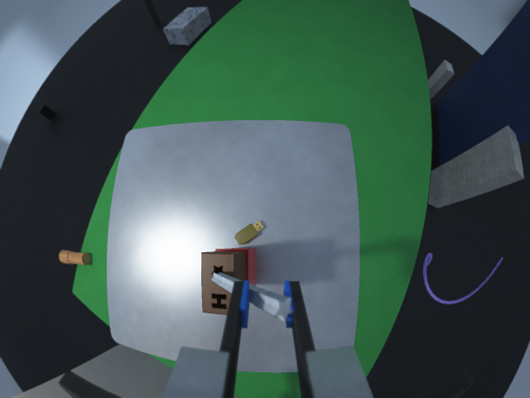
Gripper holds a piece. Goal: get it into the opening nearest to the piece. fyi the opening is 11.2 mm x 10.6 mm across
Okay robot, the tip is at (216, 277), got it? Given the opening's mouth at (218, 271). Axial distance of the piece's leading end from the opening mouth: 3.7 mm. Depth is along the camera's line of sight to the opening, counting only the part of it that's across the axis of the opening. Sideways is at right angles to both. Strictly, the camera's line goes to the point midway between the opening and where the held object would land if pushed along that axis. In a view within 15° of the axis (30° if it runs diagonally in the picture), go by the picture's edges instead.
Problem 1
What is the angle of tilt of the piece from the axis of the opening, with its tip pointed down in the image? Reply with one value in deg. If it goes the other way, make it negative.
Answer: -13

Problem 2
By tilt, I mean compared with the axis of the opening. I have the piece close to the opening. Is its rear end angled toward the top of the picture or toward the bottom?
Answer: Bottom

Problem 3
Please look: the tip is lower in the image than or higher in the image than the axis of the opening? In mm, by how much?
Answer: 3 mm lower

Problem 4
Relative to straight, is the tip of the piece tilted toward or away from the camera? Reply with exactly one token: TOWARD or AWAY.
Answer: AWAY

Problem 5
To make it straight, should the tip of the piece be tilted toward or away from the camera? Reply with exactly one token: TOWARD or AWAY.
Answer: TOWARD
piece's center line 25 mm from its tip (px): (228, 283)
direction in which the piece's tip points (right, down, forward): [-0.47, 0.20, 0.86]
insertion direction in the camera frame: [0.10, 0.21, 0.97]
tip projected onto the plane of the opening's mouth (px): (218, 276)
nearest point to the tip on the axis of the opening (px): (216, 272)
